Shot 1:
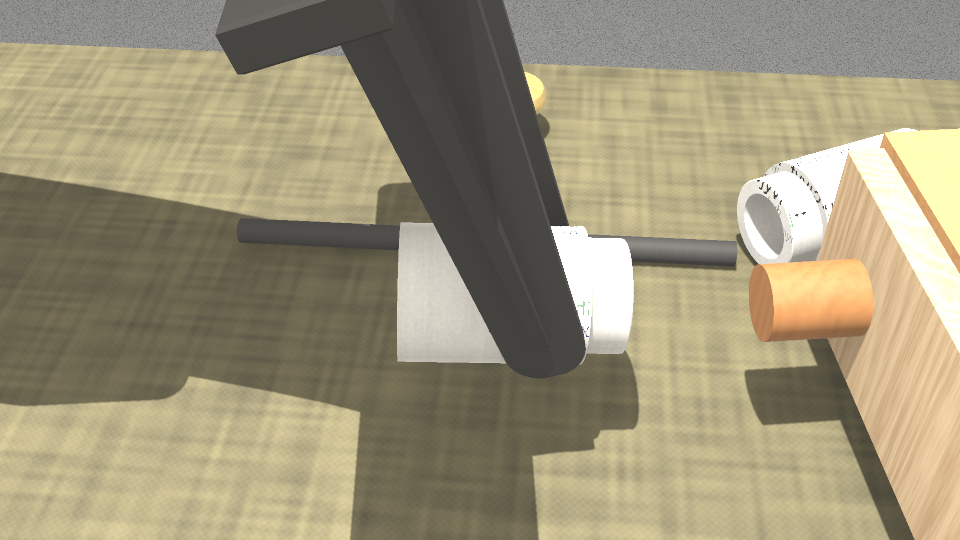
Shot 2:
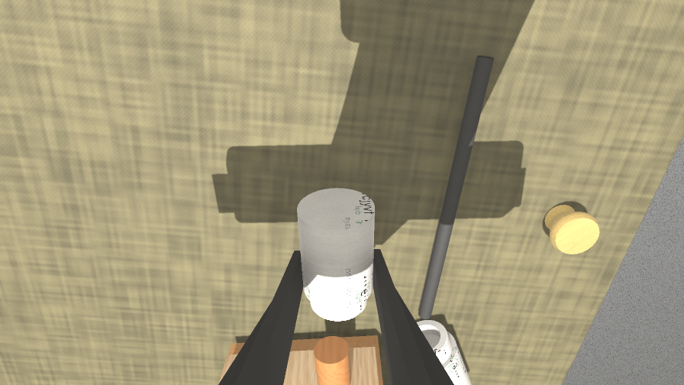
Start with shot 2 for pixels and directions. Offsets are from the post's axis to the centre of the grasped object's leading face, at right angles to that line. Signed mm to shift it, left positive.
5.5 mm
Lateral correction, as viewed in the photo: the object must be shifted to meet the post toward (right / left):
Left
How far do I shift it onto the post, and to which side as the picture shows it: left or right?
5.5 mm to the left
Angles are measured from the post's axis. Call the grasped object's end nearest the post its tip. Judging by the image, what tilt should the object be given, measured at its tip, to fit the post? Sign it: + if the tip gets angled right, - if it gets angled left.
2.4°
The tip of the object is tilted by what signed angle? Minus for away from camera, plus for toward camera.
-3.8°
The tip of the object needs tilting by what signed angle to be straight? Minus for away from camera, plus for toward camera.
+3.8°
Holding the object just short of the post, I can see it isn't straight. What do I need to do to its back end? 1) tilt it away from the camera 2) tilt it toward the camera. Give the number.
1
